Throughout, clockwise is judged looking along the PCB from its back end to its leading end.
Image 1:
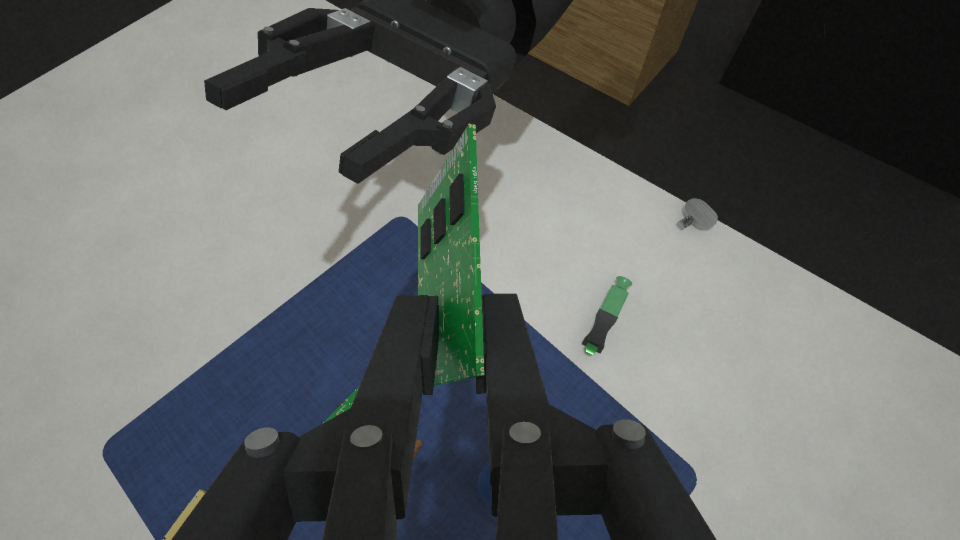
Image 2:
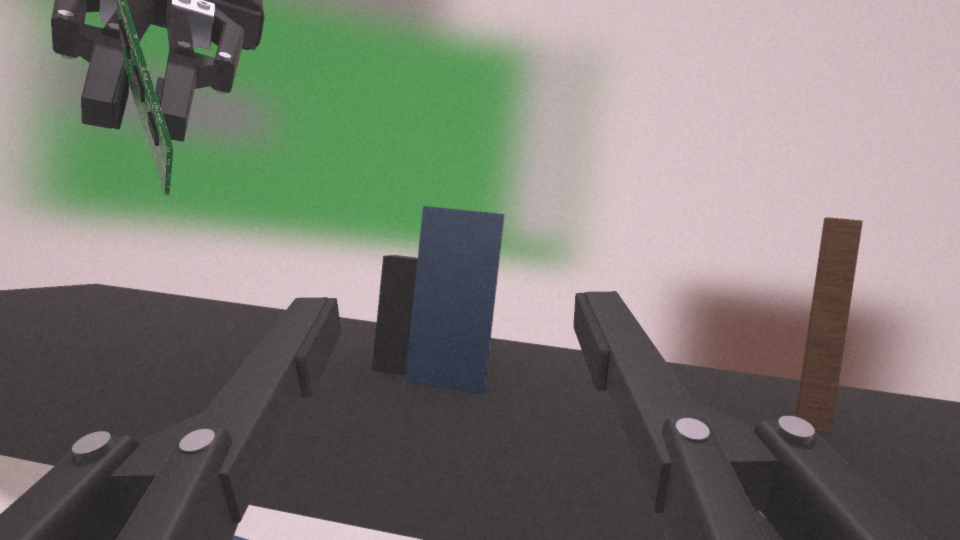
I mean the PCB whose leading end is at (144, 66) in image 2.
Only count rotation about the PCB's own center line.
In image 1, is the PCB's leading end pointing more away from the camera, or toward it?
Away
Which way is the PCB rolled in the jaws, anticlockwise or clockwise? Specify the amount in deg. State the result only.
Clockwise, 20°
